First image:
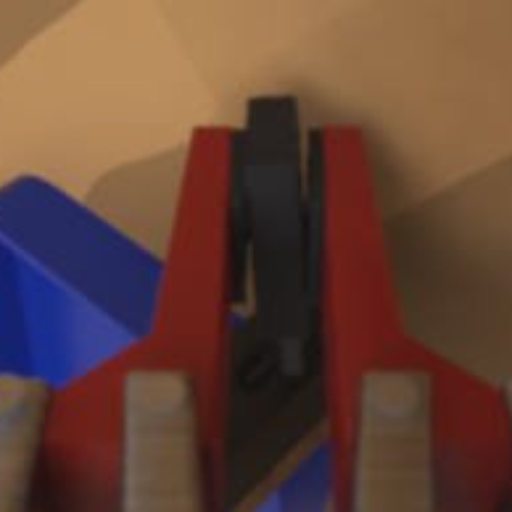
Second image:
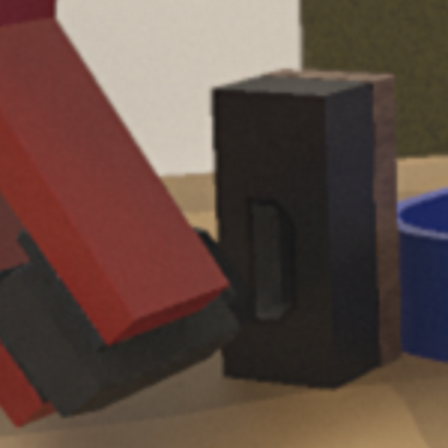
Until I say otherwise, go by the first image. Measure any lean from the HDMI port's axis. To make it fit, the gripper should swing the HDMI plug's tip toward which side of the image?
Left
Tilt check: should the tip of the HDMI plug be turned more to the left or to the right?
left
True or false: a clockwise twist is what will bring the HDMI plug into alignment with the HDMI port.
True
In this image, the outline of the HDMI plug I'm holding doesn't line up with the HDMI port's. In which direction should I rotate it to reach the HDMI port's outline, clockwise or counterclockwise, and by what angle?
Clockwise, 40°.
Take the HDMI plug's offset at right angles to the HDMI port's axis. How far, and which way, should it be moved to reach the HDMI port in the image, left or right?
2.9 mm left
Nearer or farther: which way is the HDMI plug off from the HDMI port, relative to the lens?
Nearer
